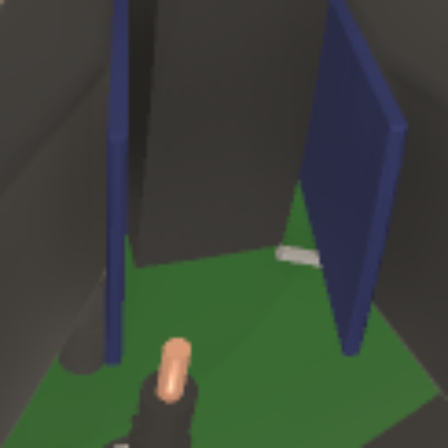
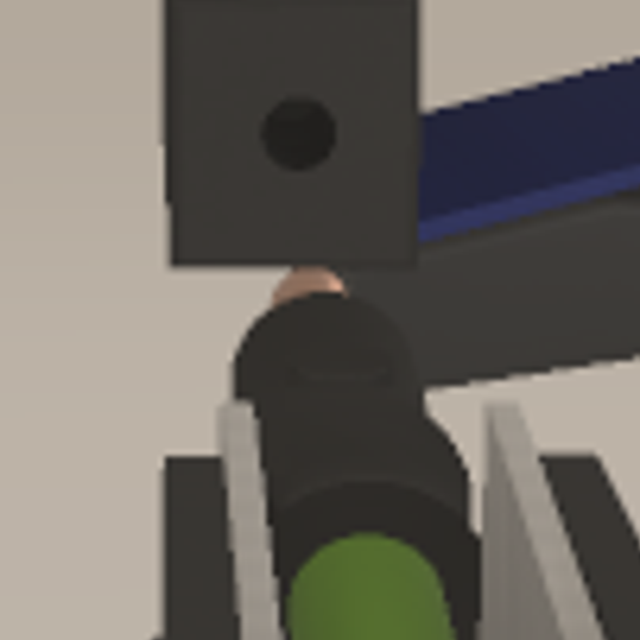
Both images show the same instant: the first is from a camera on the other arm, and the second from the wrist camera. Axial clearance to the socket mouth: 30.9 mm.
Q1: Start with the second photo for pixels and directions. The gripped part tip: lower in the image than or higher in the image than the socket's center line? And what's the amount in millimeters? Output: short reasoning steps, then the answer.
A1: Tip at (309,304), socket at (298,134)
Gap along the axis ≈ 30.9 mm
Pushed straight in, it lands at (281,155)
Its miss has a component of 21.2 px toward the bottom of the picture
Scale that way ≈ 16.52 px/mm
Offset = 21.2 / 16.52 = 1.3 mm
=> 1.3 mm lower
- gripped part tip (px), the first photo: (177,348)
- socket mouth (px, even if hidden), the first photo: (192,215)
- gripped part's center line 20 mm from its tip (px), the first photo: (165,413)
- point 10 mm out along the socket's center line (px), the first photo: (184,267)
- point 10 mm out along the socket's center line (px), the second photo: (307,176)
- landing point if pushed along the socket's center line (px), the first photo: (201,207)
